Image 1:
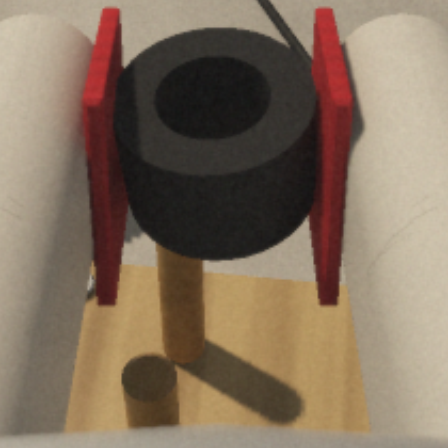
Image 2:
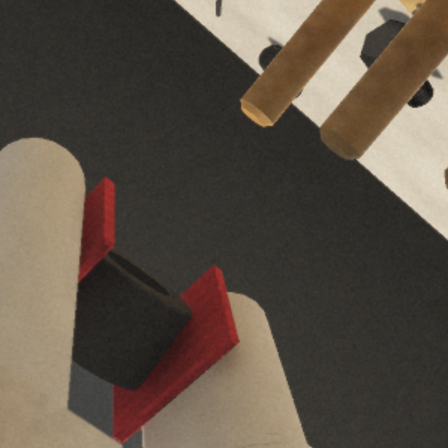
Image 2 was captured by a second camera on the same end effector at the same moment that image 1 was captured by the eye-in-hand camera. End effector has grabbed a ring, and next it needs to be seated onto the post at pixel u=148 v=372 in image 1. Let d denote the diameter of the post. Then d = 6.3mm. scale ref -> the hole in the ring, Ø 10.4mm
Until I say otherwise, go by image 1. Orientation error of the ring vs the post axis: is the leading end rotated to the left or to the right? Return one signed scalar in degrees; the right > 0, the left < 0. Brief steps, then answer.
Leading end at [222, 185]
10 mm back along its center line: [214, 114]
If it were straight, that would be at [222, 114]
The difference has a component of 8.1 px to the left
At about 11.13 px/mm, that's 8.1 / 11.13 = 0.7 mm
Its tail end leans asin(0.7 / 10) = 4° that way, so its leading end points to the right
=> +4
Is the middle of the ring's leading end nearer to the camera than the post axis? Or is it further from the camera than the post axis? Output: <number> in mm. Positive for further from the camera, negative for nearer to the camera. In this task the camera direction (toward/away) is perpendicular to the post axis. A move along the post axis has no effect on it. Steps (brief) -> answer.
Image 1: leading end at [222, 185], post at [148, 372]
Image 2: leading end at [137, 272], post at [334, 148]
Let g be the gap along the axis, d the offset away from image 1's camera, and s the offset to the right in image 1
s ≈ 8.4 mm
In image 1 it looks 16.7 mm out along the axis: 0.5 g + 0.86 d - 0.06 s = 16.7
In image 2 it looks 27.4 mm out along the axis: 0.98 g + 0.18 d - 0.07 s = 27.4
Solving: g = 27.9 mm, d = 3.8 mm
=> +3.8
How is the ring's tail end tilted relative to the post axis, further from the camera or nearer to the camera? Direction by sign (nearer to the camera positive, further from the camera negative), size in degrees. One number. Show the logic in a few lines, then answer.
If it were straight, the ring would be seen about 40° from end-on
It's seen about 40° from end-on
Its tail end leans 40 - 40 = 0°
=> 0
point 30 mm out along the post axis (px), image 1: [133, 206]
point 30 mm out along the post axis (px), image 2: [180, 331]
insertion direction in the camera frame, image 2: [0.63, -0.77, -0.12]
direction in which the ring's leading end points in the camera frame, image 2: [0.57, -0.81, -0.15]
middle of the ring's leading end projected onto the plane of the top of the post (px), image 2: [276, 103]
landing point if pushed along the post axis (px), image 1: [221, 339]
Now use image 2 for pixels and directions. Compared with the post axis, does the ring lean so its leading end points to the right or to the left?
left
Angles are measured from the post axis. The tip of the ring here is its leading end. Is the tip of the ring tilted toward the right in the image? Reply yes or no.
no
